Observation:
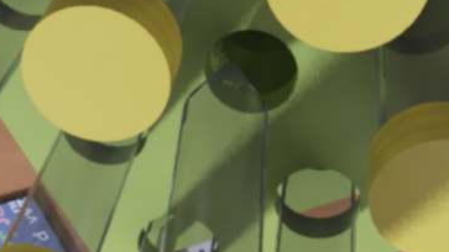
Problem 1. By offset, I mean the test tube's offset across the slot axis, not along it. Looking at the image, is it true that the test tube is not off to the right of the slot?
Yes

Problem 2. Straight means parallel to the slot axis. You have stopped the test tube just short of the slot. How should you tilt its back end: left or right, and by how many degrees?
Left, 4°

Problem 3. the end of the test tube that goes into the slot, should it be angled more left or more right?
right

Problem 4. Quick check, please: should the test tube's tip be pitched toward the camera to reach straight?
No
